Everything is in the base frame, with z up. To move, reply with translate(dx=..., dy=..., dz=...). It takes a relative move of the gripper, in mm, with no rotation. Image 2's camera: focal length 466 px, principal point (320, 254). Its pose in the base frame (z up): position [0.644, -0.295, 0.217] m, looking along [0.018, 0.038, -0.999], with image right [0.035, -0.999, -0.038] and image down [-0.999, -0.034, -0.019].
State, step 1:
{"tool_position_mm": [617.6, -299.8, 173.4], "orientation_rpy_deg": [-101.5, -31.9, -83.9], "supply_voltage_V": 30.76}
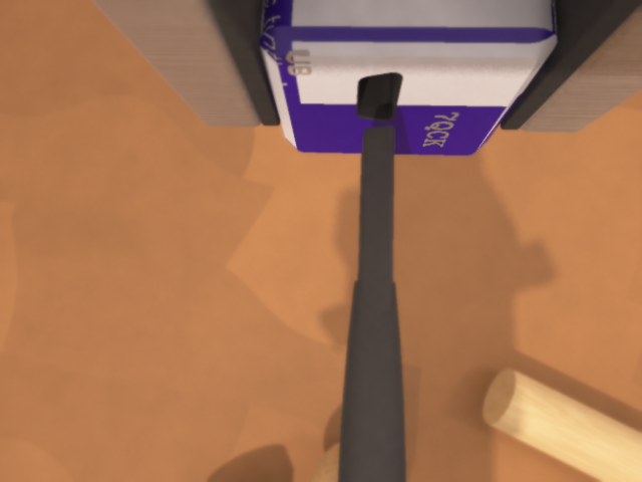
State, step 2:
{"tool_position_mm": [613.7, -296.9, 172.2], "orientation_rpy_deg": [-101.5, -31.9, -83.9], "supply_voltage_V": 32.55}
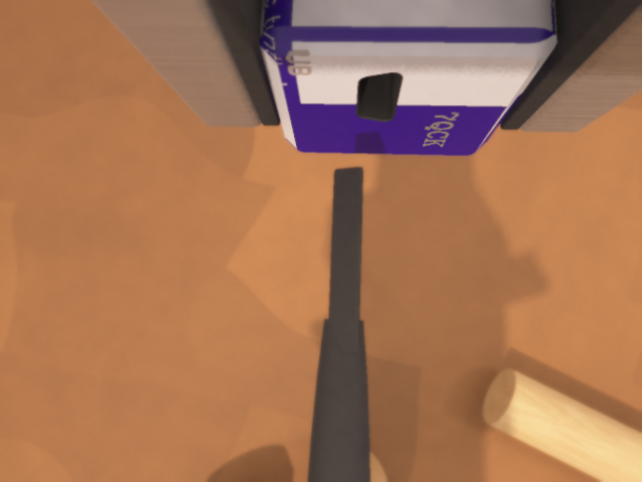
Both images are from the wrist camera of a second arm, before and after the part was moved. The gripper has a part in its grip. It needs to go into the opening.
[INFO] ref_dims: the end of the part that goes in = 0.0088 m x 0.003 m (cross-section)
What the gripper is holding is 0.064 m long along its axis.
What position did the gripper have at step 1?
[617.6, -299.8, 173.4]
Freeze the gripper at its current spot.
translate(dx=0.0, dy=0.0, dz=0.0)
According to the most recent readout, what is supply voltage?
32.55 V
